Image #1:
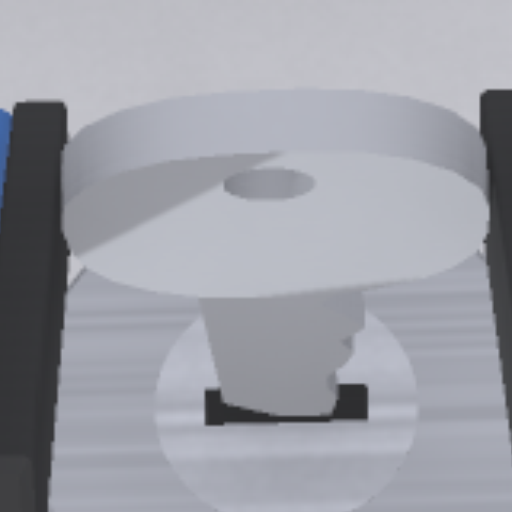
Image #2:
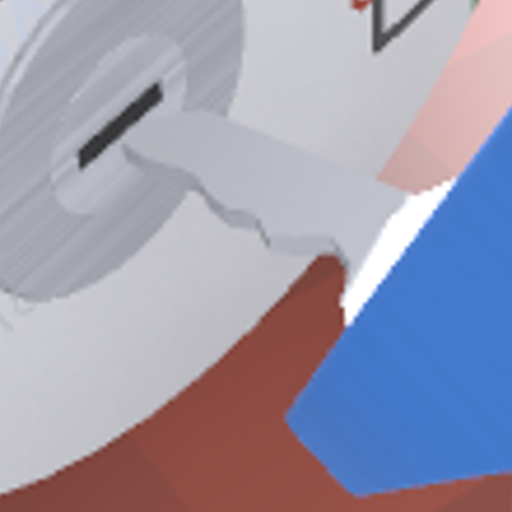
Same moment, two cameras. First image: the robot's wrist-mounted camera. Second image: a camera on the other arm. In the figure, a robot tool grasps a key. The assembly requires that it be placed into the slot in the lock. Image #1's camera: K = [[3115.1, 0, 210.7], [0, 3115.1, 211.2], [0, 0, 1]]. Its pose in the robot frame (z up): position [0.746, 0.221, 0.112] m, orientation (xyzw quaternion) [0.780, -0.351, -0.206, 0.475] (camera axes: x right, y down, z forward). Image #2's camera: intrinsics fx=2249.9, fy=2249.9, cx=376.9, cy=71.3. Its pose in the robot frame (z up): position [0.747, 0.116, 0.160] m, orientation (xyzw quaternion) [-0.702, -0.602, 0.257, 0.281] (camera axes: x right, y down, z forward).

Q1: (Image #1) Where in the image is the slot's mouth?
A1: (286, 404)
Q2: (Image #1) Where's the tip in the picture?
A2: (306, 399)
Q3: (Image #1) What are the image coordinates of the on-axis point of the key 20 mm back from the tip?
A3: (288, 282)
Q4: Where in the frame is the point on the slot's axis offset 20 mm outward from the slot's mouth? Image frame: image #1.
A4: (276, 241)
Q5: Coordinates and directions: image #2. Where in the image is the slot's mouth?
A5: (120, 124)
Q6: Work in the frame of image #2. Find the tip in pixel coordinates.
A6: (135, 140)
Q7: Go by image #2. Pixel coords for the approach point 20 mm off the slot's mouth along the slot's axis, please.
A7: (335, 247)
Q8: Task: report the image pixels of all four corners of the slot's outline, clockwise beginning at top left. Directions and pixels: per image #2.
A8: (76, 150), (159, 78), (162, 99), (80, 172)
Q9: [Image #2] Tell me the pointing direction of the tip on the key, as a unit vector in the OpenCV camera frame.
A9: [-0.80, -0.30, 0.51]
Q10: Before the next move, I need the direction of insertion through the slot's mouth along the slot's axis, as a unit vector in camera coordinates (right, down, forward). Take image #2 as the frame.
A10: [-0.80, -0.42, 0.44]
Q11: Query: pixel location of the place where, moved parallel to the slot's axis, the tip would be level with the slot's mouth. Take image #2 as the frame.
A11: (108, 125)
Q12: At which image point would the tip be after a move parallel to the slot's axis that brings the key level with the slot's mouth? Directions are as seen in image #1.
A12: (306, 418)
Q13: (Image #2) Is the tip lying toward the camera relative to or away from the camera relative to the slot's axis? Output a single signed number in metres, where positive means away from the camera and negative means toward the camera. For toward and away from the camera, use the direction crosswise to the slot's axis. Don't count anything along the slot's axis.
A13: -0.0013
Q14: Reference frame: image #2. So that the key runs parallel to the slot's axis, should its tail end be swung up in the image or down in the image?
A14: down
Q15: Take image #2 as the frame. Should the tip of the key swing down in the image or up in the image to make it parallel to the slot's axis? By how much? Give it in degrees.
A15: 5° up
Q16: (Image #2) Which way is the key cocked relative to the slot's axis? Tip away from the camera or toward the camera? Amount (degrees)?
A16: 5° away
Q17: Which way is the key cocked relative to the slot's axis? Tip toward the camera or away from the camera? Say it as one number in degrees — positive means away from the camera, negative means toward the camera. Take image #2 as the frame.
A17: 5
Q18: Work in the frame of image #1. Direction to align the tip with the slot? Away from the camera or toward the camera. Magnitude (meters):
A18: 0.0009 m away
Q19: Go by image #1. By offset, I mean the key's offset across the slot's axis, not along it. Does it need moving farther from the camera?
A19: Yes.
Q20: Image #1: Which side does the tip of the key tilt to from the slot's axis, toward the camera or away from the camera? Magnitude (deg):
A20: 8° away
